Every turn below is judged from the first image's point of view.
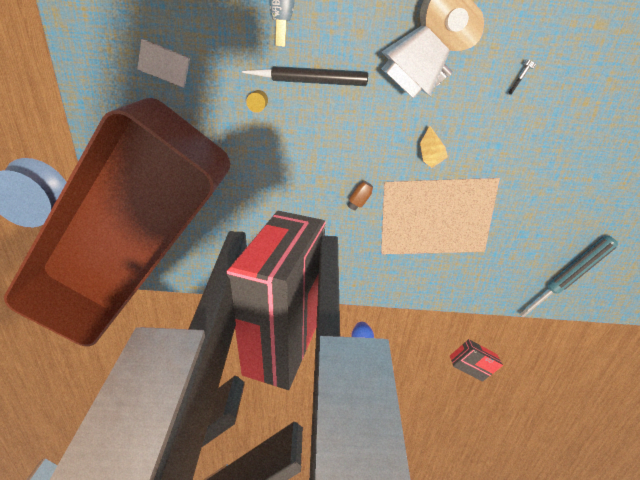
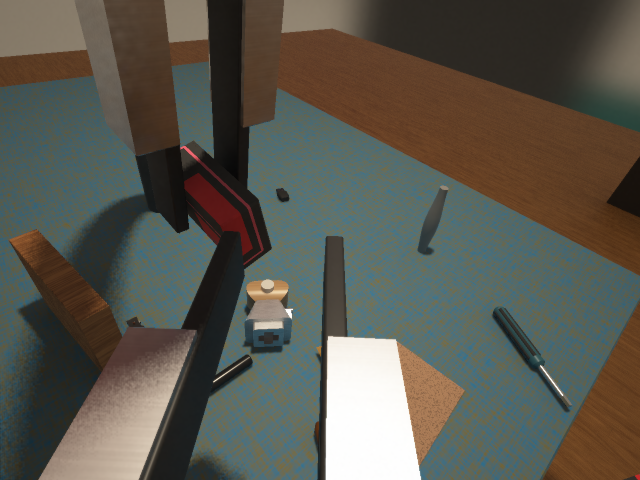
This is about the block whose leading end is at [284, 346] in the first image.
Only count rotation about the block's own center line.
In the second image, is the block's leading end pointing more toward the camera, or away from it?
Toward
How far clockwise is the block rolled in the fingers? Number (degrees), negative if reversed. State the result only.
16
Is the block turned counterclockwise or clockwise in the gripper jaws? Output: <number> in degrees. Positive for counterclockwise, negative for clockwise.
-16
